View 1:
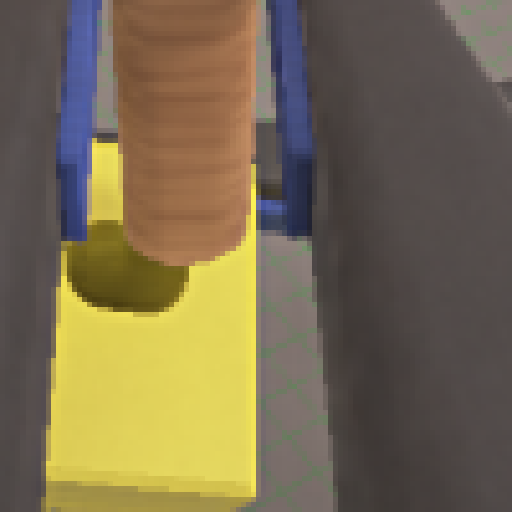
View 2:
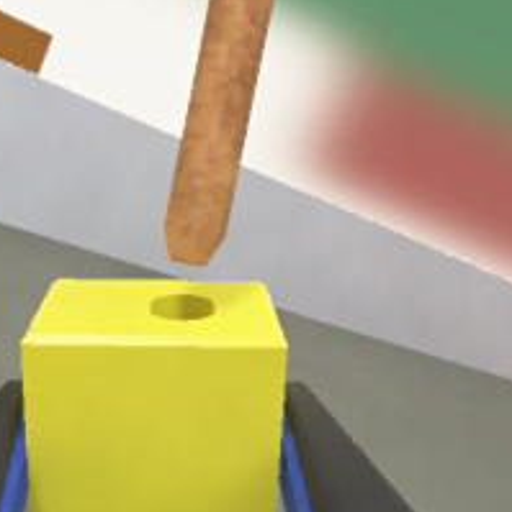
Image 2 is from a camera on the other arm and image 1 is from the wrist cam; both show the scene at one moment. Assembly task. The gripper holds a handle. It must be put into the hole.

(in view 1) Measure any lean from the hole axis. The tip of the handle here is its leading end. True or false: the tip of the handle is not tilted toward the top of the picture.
True
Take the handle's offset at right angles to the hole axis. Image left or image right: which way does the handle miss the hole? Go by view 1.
Image right
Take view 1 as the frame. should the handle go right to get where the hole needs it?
no
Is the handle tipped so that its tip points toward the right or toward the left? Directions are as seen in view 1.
Its tip points toward the right.
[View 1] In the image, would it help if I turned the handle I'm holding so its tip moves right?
No
